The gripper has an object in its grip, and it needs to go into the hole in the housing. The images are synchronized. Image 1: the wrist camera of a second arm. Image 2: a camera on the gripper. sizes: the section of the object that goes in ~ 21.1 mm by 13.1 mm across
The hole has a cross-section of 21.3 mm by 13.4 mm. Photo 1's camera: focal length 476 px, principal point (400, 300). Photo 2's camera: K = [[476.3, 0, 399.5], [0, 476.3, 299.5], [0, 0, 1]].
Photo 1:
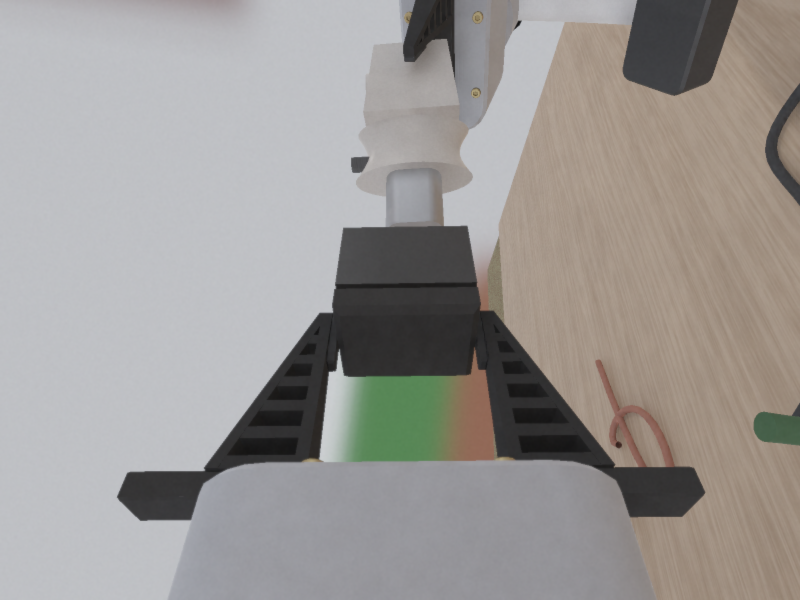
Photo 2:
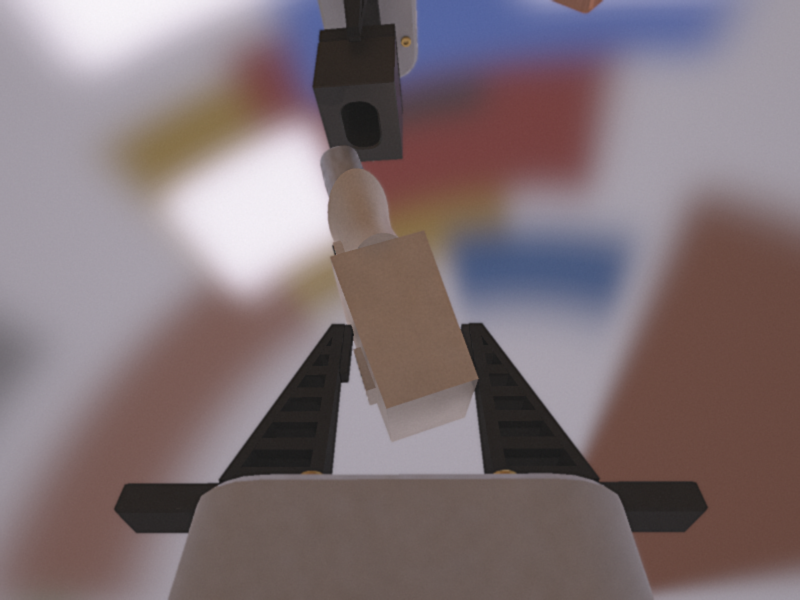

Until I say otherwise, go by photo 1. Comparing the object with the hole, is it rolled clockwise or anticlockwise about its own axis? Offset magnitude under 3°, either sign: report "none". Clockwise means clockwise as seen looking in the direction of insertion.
Clockwise
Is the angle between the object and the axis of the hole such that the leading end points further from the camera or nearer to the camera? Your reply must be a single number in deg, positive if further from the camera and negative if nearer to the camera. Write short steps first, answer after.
Leading end at (415, 232)
50 mm back along its center line: (412, 131)
If it were straight, that would be at (412, 163)
The difference has a component of 35.0 px nearer to the camera
At about 2.22 px/mm, that's 35.0 / 2.22 = 15.8 mm
Its rear end leans asin(15.8 / 50) = 18° that way, so its leading end points further from the camera
=> +18
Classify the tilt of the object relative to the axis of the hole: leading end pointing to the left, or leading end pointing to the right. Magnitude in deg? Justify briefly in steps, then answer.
Leading end at (415, 232)
50 mm back along its center line: (412, 131)
If it were straight, that would be at (412, 163)
The difference has a component of 1.1 px to the right
At about 2.37 px/mm, that's 1.1 / 2.37 = 0.5 mm
Its rear end leans asin(0.5 / 50) = 1° that way, so its leading end points to the left
=> 1° left
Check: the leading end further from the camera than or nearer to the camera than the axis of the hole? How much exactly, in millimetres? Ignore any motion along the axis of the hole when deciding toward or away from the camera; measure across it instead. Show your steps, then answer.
Photo 1: leading end at (415, 232), hole at (405, 263)
Photo 2: leading end at (340, 169), hole at (361, 126)
Let g be the gap along the axis, d the offset away from photo 1's camera, and s the offset to the right in photo 1
s ≈ 3.4 mm
In photo 1 it looks 11.0 mm out along the axis: 0.64 g - 0.77 d + 0.01 s = 11.0
In photo 2 it looks -6.5 mm across the axis (right is positive): -0.98 d - 0.18 s = -6.5
Solving: g = 24.4 mm, d = 6.0 mm
=> 6.0 mm further
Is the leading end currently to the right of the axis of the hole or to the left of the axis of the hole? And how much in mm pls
3.4 mm right
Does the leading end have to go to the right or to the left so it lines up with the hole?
Left
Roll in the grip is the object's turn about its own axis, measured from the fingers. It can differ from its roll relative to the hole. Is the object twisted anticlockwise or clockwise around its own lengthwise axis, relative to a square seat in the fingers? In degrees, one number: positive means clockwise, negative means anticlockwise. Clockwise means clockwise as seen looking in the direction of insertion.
0
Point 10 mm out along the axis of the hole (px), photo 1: (405, 243)
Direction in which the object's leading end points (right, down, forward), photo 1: [0.00, 0.89, -0.46]
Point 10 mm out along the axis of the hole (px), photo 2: (360, 146)
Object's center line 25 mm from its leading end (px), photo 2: (360, 222)
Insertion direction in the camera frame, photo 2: [0.00, -0.88, 0.48]
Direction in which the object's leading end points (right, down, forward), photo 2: [-0.31, -0.82, 0.48]
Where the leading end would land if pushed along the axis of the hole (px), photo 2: (344, 120)
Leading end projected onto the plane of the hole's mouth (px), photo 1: (416, 276)
